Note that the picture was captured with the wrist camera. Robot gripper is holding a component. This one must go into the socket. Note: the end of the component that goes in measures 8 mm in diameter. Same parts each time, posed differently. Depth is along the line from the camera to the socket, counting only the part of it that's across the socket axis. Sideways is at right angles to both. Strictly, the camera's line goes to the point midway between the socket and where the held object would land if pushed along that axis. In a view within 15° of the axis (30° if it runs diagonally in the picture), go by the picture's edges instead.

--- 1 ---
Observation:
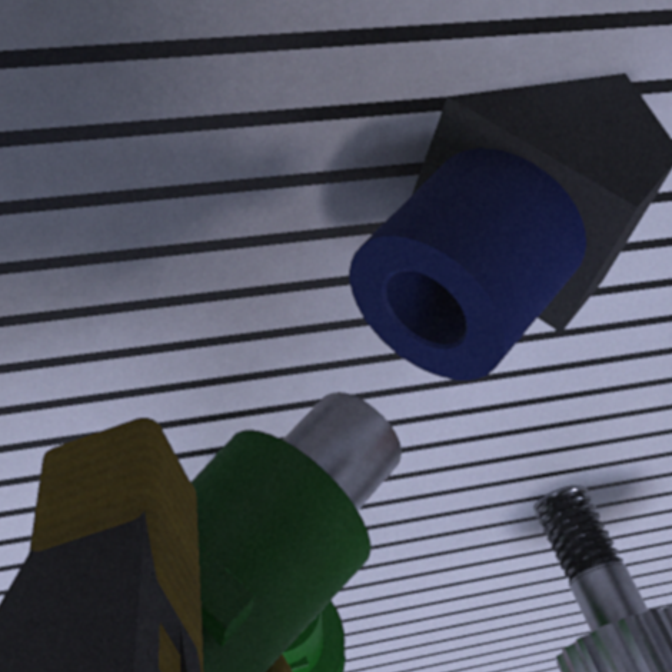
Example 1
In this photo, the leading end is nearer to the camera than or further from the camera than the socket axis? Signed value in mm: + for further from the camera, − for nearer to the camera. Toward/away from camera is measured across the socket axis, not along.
-2.6
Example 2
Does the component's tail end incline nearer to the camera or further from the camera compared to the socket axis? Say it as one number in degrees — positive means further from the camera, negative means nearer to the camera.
1
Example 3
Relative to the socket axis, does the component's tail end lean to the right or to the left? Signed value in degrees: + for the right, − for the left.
-1
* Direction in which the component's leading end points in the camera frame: [0.68, -0.56, 0.48]

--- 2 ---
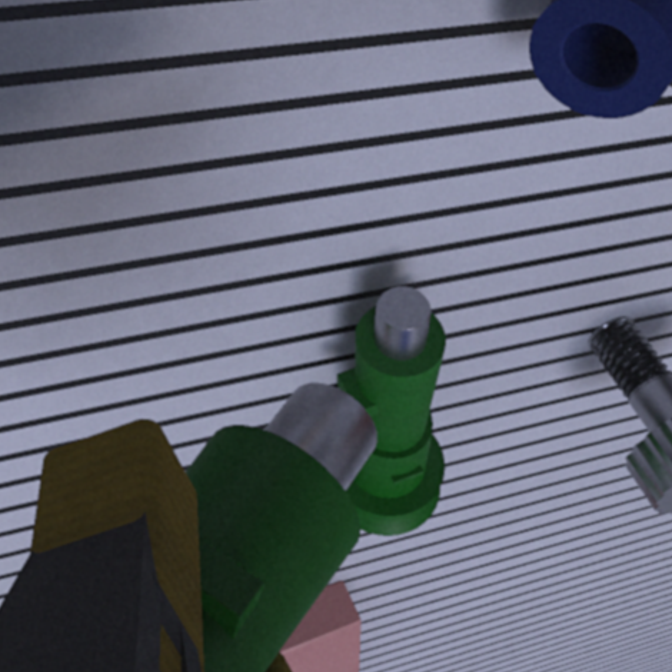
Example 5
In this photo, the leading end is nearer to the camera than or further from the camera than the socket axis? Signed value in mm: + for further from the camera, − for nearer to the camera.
0.0
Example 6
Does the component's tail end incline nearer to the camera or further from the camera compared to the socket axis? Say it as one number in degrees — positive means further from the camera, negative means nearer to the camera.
0
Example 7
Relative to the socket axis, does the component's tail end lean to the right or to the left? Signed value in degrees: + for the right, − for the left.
0
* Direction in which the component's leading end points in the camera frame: [0.58, -0.59, 0.56]

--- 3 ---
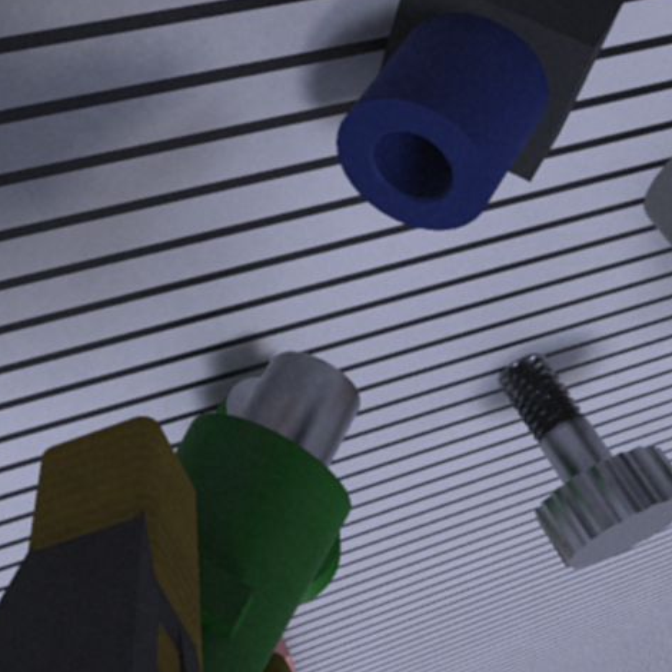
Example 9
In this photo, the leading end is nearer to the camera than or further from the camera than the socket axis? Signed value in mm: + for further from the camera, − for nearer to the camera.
-3.5
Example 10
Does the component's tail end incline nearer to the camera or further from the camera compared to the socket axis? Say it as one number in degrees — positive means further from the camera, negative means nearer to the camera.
5
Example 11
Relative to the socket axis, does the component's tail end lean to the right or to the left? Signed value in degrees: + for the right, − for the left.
4
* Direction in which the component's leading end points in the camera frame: [0.50, -0.73, 0.47]

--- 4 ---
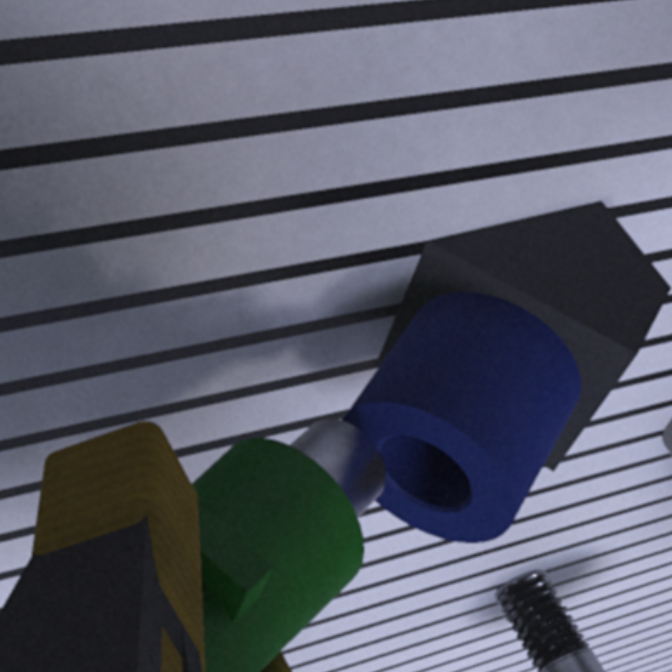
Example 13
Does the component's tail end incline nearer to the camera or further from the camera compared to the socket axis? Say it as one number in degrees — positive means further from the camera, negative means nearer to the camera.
-10
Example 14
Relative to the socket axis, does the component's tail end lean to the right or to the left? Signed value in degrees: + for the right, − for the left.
-8
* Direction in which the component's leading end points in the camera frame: [0.65, -0.39, 0.66]

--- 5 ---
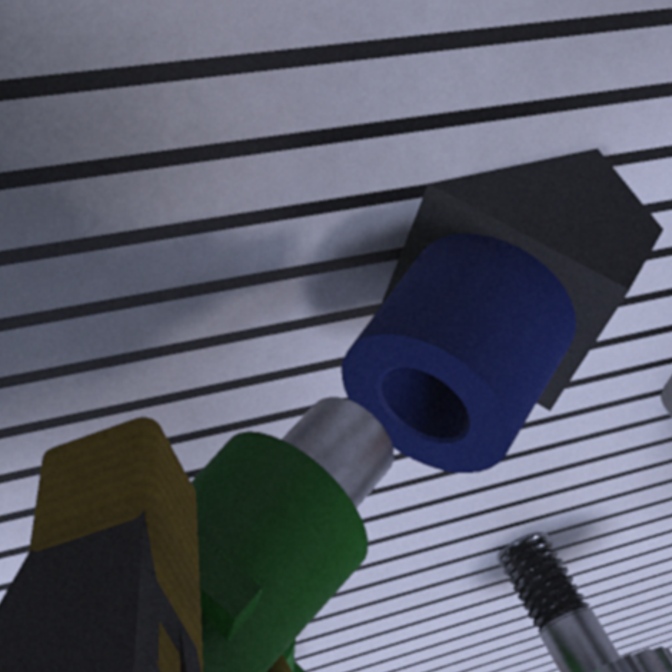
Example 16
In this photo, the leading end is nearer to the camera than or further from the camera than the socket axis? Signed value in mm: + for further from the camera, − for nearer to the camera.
-3.0
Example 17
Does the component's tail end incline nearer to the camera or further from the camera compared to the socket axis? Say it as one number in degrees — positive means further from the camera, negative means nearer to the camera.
0
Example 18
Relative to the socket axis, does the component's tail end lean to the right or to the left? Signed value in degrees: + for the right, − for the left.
-5
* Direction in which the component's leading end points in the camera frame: [0.65, -0.53, 0.54]

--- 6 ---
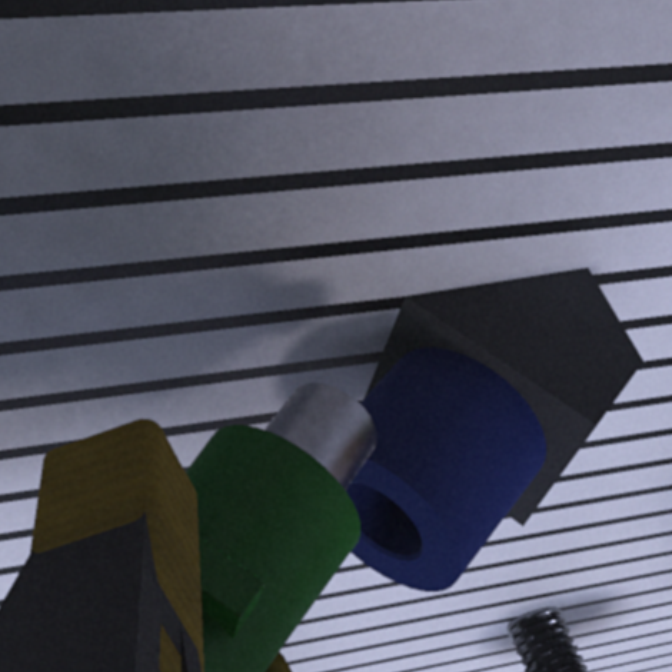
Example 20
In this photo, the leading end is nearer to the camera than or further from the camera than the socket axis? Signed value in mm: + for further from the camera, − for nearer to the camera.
-9.3
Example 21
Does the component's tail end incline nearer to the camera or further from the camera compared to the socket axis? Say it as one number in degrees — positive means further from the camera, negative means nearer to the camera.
-2
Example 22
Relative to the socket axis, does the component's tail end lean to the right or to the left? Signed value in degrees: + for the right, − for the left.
5
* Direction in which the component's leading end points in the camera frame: [0.58, -0.59, 0.56]

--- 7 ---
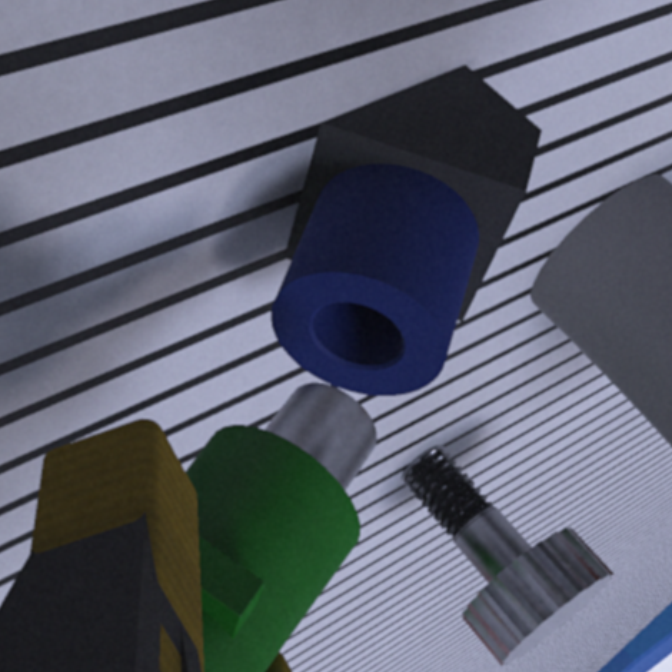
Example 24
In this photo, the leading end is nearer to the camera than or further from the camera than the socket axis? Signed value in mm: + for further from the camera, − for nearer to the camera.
-1.9
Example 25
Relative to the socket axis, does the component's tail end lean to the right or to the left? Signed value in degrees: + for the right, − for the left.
-14
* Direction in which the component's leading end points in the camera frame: [0.58, -0.59, 0.56]

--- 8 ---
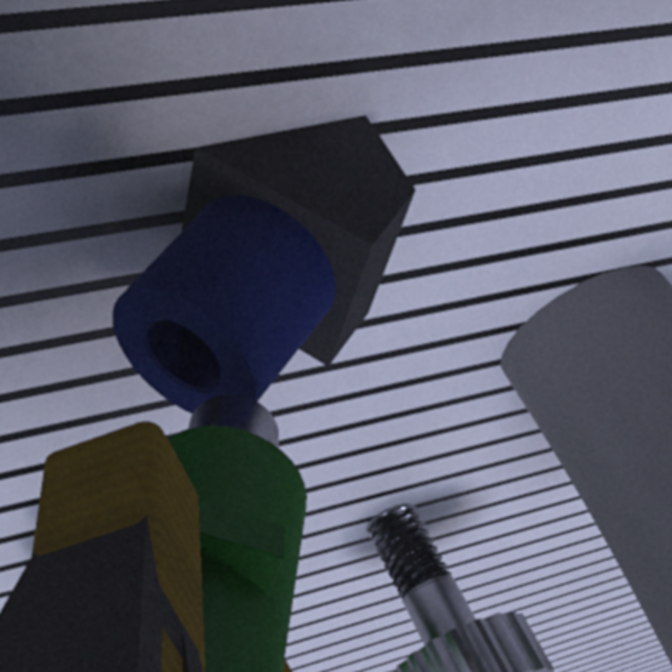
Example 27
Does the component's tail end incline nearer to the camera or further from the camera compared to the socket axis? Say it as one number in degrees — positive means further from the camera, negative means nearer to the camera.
-25
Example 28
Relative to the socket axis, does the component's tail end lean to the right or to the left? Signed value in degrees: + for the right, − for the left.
15
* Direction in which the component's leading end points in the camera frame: [0.18, -0.48, 0.86]
